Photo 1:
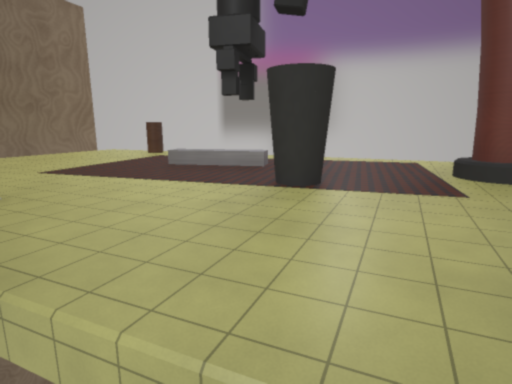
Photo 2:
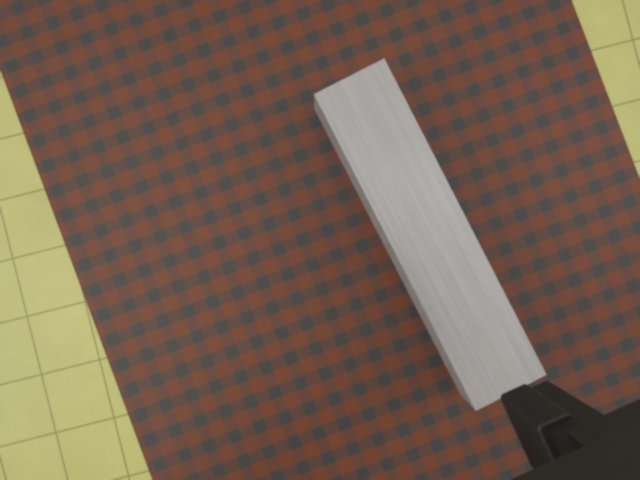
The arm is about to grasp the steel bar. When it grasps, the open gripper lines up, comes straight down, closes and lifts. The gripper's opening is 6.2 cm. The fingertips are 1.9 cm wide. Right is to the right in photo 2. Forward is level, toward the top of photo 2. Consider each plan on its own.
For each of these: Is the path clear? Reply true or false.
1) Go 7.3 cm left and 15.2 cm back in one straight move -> false
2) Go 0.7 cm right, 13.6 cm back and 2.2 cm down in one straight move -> false
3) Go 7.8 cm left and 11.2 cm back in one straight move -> false
